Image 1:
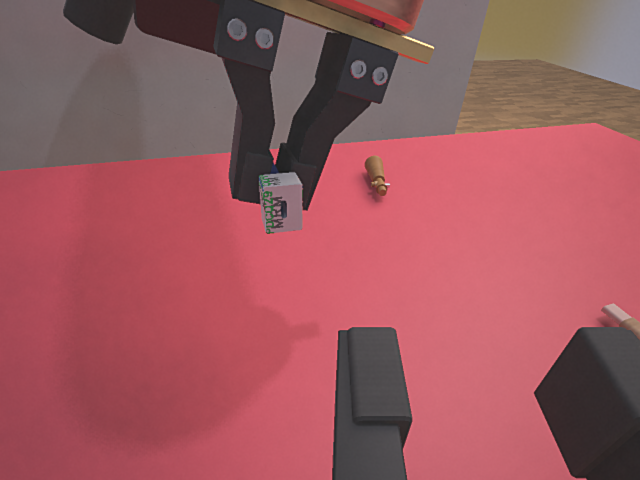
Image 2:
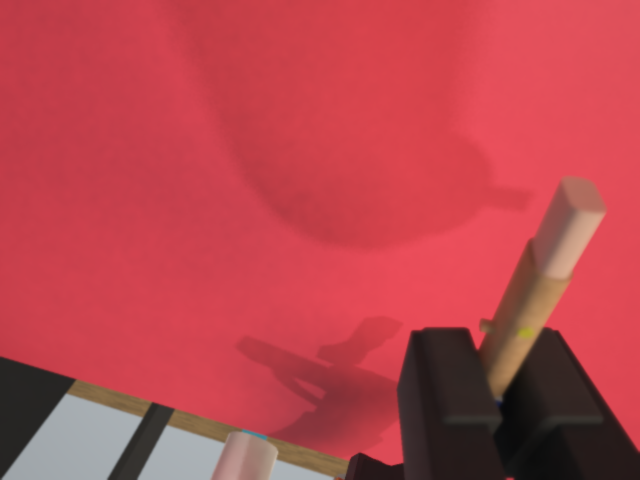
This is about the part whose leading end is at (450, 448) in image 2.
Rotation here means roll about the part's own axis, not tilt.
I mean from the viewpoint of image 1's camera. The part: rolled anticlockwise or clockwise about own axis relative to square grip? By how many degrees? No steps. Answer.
16 degrees anticlockwise
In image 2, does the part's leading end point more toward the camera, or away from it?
away
